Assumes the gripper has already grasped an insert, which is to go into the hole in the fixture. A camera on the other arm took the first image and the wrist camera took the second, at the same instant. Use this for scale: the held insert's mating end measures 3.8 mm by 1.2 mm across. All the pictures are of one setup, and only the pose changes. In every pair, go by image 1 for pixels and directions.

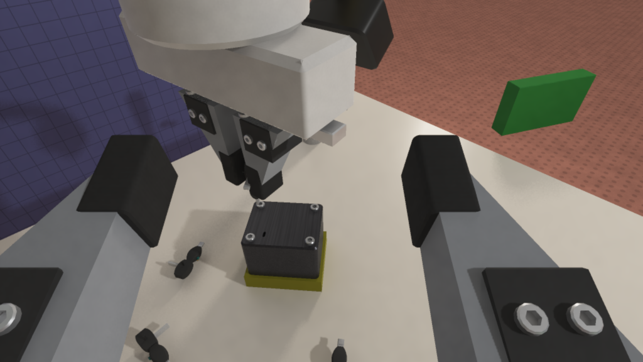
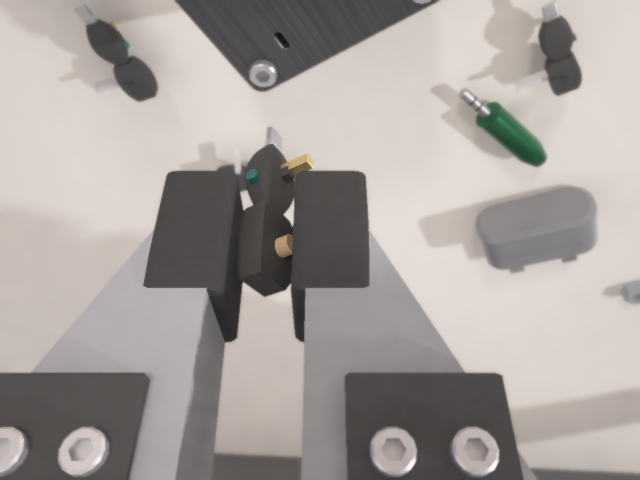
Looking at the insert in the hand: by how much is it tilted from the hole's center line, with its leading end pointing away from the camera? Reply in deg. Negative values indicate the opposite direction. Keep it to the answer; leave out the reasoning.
0
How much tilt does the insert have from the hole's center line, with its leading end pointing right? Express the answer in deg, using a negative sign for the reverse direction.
0
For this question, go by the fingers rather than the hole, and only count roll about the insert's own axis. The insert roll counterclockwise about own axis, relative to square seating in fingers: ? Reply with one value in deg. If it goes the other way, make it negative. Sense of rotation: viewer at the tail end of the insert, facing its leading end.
32
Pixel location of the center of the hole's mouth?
(264, 234)

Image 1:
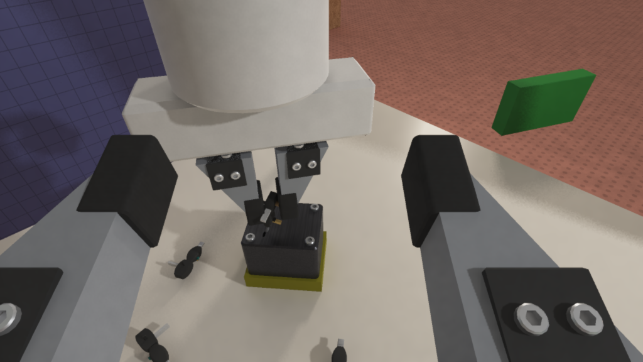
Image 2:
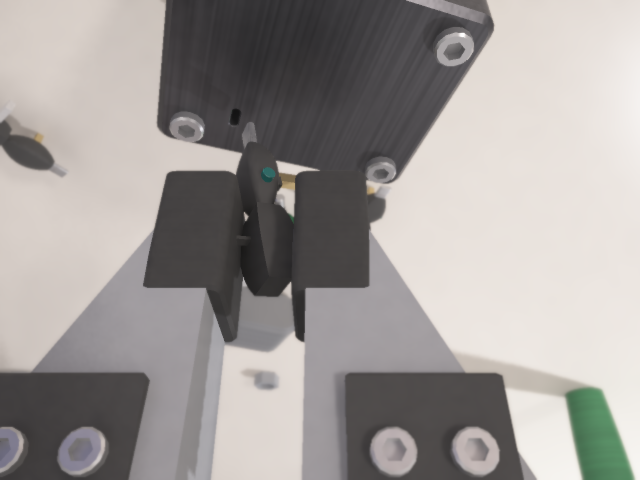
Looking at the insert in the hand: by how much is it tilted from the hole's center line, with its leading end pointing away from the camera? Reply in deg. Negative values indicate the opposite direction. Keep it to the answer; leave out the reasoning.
4
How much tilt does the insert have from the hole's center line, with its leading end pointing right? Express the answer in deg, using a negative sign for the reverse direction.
-11
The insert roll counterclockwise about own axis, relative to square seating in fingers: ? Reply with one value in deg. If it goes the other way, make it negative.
-26
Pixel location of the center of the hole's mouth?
(264, 234)

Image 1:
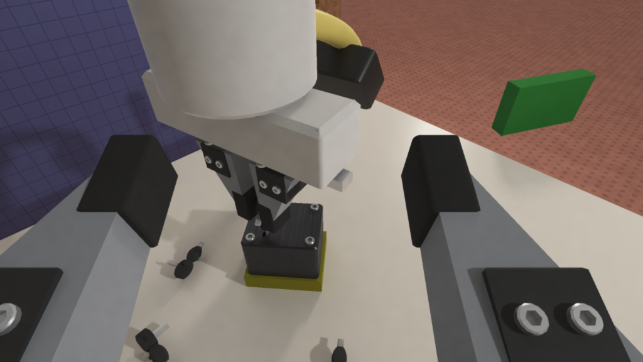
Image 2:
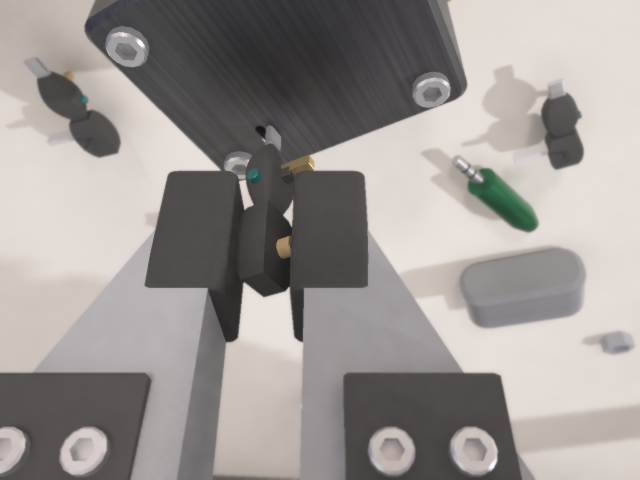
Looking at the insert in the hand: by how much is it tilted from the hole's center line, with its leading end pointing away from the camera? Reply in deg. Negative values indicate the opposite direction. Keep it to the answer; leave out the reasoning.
0
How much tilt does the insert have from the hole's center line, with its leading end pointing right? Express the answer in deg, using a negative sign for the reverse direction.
0
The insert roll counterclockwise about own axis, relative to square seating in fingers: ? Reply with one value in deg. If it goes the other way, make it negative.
28
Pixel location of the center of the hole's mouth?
(264, 234)

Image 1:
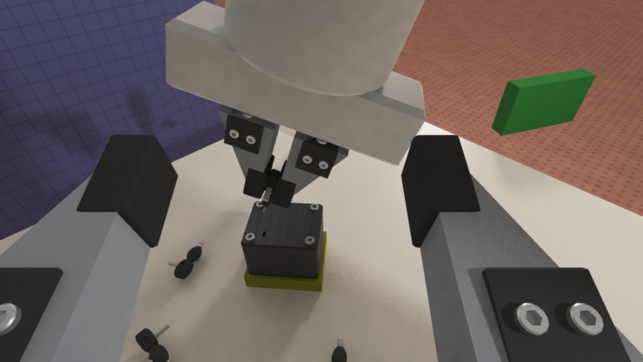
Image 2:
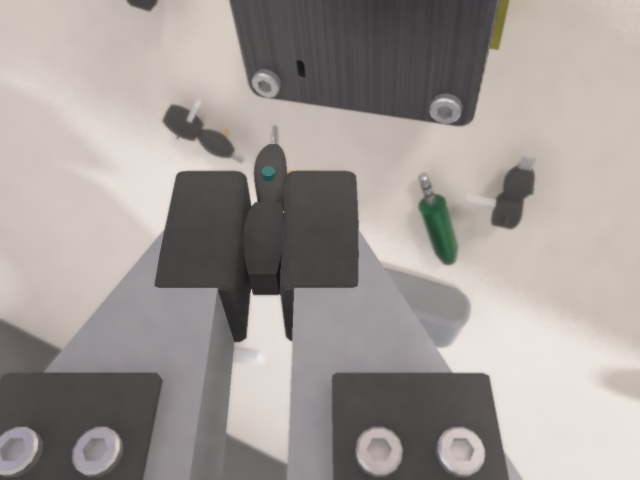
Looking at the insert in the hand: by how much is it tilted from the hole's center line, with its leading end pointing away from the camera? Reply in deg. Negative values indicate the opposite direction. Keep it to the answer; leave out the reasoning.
7
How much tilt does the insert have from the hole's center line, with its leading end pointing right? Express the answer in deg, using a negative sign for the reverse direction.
-16
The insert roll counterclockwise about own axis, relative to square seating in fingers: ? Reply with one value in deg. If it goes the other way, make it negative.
0
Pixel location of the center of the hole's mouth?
(264, 234)
